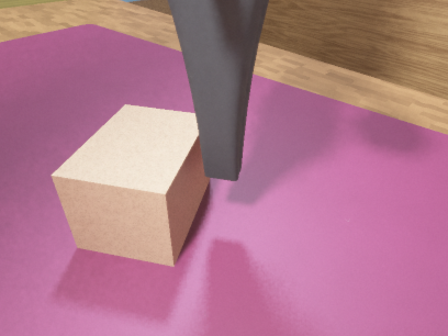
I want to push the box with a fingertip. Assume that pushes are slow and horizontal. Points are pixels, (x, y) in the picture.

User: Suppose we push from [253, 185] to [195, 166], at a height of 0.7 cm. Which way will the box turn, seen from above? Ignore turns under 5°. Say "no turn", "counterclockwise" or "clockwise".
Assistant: counterclockwise
